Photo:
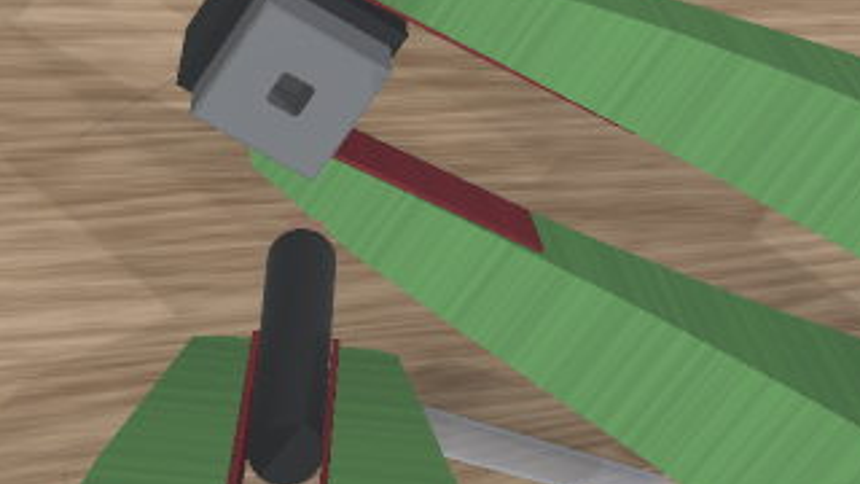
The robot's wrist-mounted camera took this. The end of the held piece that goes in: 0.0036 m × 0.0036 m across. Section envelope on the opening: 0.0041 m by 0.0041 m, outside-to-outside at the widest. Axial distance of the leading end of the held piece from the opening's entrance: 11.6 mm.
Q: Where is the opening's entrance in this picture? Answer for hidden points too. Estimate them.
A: [290, 95]

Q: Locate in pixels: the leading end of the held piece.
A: [304, 232]

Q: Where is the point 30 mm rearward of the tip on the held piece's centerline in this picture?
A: [288, 423]

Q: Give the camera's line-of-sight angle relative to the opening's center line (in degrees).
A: 28°

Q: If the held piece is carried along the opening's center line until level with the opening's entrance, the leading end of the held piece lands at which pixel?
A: [305, 172]

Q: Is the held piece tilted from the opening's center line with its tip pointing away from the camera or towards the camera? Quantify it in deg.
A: Away, 1°

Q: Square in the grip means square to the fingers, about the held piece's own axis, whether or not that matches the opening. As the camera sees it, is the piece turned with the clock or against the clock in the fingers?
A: with

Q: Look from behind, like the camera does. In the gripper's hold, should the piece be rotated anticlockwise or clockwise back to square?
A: It should be rotated anticlockwise by 10 degrees.

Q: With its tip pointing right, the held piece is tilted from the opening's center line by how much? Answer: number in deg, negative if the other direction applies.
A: 2

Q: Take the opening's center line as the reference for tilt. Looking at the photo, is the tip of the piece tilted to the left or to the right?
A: To the right.

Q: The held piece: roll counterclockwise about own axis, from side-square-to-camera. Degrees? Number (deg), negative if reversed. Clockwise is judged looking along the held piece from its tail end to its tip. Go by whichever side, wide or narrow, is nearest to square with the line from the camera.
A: -10

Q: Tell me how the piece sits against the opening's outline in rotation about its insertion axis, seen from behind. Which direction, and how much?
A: Counterclockwise, 18 degrees

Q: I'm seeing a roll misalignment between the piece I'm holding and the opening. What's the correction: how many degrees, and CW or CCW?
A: 18° CW

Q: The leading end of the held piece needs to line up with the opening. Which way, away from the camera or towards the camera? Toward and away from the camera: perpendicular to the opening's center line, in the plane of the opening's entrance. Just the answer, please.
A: Towards

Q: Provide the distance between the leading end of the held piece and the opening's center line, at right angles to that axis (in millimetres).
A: 9.6 mm
